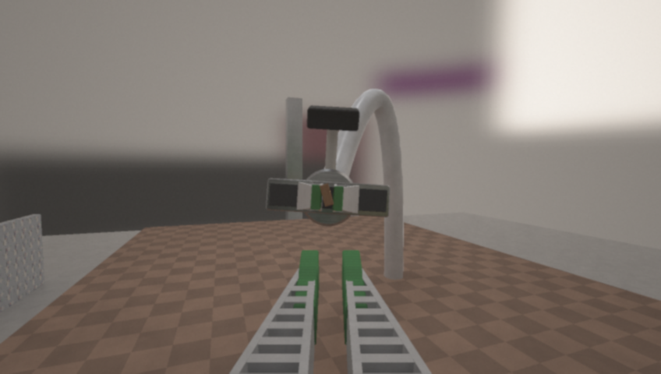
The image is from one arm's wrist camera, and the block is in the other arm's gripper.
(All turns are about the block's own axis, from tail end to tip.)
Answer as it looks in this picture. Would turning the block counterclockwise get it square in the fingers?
No
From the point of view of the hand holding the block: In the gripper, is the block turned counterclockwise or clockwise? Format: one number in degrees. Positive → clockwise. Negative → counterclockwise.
19
